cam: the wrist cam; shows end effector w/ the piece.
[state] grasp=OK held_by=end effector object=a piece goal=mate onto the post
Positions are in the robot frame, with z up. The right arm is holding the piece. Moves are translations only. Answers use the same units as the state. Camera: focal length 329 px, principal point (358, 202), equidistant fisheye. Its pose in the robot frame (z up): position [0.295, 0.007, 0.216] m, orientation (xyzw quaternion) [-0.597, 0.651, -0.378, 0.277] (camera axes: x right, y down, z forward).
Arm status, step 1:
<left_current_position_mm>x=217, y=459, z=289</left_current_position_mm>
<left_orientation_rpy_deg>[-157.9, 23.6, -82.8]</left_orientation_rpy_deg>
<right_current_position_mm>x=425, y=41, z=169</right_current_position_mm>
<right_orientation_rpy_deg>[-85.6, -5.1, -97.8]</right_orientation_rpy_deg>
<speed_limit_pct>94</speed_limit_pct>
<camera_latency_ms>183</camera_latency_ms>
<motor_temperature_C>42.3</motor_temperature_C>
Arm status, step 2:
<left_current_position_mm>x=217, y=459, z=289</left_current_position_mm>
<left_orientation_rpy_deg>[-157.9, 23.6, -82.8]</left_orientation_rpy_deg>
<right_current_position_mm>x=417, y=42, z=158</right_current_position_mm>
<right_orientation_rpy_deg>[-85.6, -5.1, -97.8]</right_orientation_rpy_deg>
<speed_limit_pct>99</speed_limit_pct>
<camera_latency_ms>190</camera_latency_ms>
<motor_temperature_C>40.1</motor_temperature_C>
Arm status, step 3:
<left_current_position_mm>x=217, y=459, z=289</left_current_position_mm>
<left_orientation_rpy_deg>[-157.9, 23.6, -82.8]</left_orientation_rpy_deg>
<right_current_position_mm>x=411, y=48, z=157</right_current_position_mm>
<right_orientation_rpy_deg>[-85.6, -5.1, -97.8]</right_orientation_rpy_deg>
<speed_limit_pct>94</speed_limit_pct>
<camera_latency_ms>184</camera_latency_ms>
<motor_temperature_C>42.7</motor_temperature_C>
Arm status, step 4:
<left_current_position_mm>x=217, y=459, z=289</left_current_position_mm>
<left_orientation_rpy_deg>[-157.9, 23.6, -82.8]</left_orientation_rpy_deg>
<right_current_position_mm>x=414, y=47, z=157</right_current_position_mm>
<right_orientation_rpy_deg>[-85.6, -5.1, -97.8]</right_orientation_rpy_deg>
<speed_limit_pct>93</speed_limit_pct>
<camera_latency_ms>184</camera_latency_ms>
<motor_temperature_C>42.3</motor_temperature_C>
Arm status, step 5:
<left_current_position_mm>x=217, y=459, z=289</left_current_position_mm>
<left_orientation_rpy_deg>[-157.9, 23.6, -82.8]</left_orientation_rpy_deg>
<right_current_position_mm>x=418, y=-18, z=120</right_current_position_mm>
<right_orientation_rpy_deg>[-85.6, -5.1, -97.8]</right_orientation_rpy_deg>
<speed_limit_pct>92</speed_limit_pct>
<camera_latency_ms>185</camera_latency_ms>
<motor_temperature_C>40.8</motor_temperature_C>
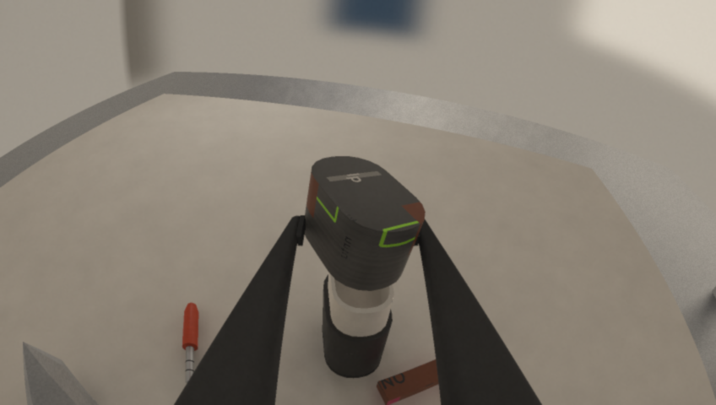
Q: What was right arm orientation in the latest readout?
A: [-85.6, -5.1, -97.8]
